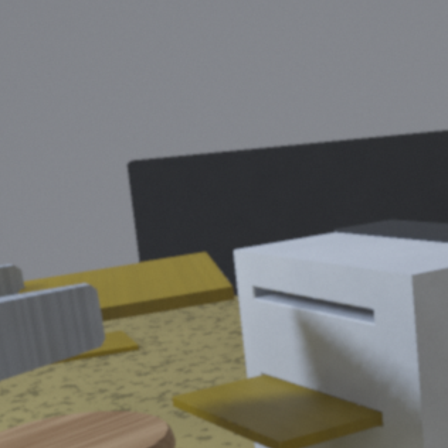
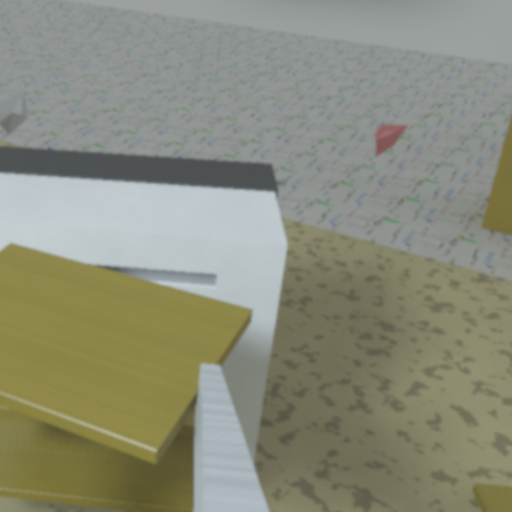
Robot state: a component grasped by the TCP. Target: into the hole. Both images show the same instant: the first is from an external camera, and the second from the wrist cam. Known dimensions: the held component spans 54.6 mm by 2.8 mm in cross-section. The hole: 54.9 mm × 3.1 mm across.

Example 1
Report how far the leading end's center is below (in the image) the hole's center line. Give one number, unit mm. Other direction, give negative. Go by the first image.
-11
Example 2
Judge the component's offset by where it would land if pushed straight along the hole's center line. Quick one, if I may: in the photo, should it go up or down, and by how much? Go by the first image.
Down, 11 mm
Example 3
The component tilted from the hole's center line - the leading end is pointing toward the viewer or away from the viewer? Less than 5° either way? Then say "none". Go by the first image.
Toward
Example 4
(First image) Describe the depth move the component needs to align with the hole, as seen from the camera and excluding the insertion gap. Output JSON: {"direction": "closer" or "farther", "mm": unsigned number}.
{"direction": "farther", "mm": 9}
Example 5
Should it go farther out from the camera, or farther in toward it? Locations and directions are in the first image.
Farther out from the camera, 9 mm.
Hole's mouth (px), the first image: (308, 303)
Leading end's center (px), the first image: (219, 273)
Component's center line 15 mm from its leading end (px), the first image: (152, 284)
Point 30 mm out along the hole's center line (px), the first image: (198, 326)
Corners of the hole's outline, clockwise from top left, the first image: (252, 286), (372, 310), (374, 323), (253, 298)
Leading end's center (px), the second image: (123, 279)
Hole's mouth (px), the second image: (101, 271)
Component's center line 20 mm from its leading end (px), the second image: (76, 326)
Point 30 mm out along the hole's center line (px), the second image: (86, 337)
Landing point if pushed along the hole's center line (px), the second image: (132, 226)
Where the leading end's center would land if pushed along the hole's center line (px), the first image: (318, 255)
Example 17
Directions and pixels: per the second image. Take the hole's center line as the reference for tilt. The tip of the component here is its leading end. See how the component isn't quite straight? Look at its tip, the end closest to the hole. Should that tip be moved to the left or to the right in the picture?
Left
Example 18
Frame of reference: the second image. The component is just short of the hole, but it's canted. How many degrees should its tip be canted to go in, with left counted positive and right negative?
+21°
